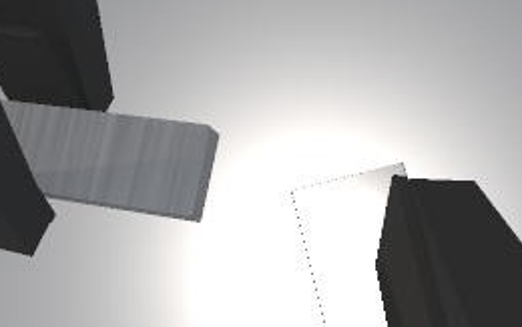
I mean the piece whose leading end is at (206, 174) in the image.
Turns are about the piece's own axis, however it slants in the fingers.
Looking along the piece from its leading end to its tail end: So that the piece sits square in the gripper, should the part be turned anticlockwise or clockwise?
clockwise

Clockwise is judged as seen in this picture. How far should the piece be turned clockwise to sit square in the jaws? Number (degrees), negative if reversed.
+21

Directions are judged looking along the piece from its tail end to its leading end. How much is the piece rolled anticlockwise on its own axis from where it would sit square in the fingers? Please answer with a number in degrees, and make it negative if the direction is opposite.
-21

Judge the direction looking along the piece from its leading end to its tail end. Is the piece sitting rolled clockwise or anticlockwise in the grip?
anticlockwise
